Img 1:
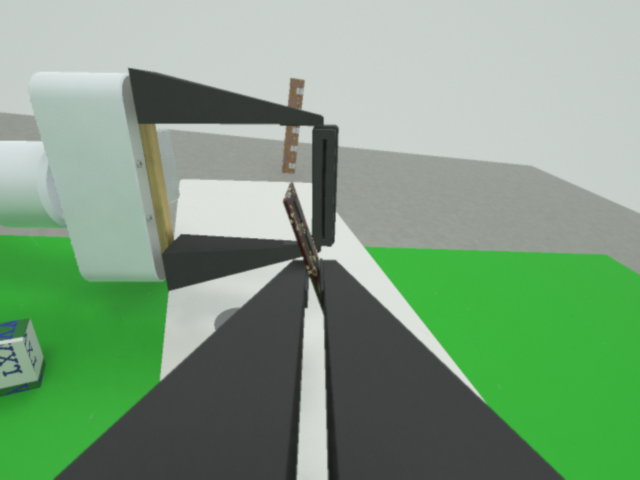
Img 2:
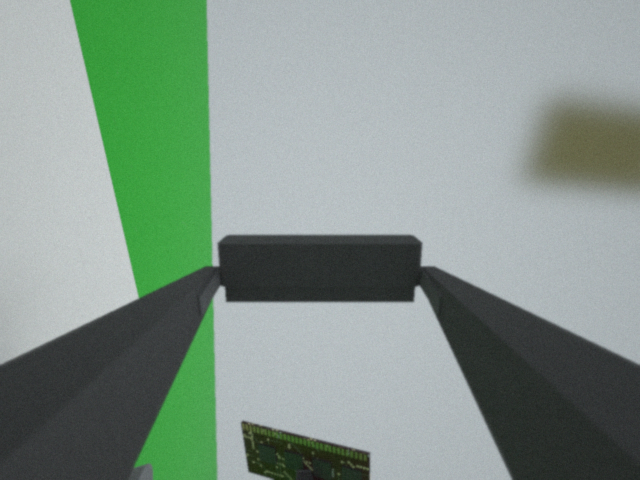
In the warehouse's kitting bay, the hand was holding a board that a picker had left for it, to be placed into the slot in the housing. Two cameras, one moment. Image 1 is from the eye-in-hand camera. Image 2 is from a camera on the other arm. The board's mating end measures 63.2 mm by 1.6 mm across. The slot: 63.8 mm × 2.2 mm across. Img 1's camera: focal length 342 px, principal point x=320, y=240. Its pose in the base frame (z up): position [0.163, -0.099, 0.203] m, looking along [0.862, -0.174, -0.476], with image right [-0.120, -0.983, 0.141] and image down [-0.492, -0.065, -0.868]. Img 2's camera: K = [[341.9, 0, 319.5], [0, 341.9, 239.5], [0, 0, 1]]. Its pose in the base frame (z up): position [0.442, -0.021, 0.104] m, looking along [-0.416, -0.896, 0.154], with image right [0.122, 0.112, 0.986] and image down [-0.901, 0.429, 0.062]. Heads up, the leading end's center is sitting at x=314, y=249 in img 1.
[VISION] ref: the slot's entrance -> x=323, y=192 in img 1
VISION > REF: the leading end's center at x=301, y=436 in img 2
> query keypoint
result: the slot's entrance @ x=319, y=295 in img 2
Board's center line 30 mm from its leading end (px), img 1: x=313, y=279
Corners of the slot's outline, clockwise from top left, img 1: x=322, y=140, x=326, y=140, x=324, y=238, x=321, y=238
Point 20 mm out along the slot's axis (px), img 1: x=321, y=201
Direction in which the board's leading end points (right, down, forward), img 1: [-0.01, -0.34, 0.94]
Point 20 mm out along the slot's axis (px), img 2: x=319, y=339
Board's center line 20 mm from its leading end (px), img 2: x=304, y=468
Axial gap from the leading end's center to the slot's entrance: 69.3 mm
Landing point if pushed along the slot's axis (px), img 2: x=299, y=295
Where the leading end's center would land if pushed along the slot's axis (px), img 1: x=323, y=205

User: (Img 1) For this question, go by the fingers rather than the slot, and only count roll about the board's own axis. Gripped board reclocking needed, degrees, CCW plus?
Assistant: -18°

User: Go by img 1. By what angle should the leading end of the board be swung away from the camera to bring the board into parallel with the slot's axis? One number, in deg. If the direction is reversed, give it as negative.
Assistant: -3

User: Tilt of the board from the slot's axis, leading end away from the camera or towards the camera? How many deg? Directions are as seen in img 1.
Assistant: Away, 3°

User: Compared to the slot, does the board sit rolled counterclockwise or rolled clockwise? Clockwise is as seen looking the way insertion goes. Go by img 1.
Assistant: Counterclockwise

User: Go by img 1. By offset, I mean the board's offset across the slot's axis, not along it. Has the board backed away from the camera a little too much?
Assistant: Yes

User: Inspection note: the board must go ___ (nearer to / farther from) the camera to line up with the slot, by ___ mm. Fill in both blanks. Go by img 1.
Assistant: Nearer to, 8.2 mm

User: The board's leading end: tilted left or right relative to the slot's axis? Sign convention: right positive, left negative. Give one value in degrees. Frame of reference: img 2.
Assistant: -3

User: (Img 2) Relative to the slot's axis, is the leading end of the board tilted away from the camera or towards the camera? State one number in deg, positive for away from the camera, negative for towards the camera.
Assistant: -4

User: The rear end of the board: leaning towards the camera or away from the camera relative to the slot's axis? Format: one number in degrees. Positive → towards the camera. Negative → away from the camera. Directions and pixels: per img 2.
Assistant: -4

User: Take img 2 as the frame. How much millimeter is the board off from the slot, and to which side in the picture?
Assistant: 8.4 mm to the left

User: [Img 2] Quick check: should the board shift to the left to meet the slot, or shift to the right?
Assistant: It should shift to the right.
